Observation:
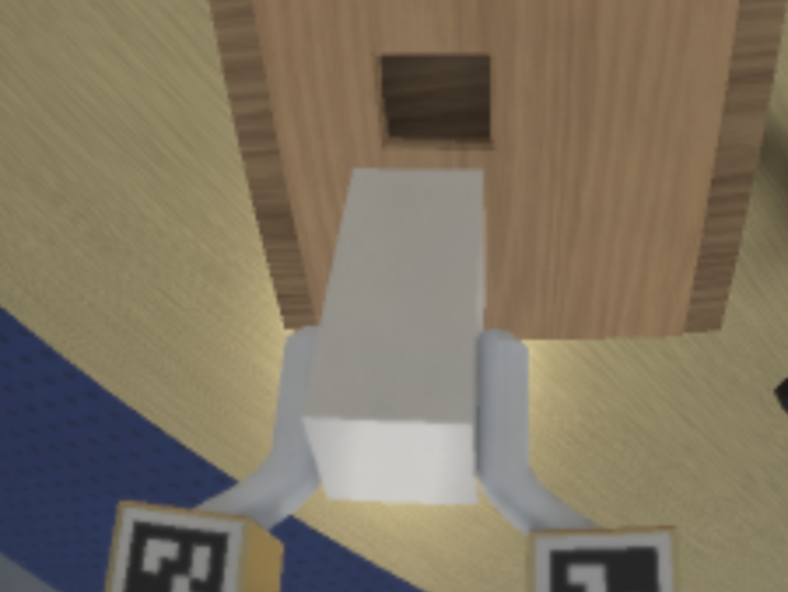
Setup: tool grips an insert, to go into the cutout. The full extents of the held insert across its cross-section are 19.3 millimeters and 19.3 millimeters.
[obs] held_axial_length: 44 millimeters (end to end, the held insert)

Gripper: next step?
It's lined up and straight, so push it straight in.
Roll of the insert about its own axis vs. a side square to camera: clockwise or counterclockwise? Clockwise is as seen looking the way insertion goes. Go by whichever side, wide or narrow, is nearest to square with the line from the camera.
Counterclockwise
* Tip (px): [421, 217]
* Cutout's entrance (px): [435, 103]
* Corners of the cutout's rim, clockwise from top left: [377, 57], [489, 57], [491, 146], [386, 145]
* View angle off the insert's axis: 44°
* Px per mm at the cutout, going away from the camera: 4.5
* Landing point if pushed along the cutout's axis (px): [435, 103]
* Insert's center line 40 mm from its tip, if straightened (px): [397, 435]
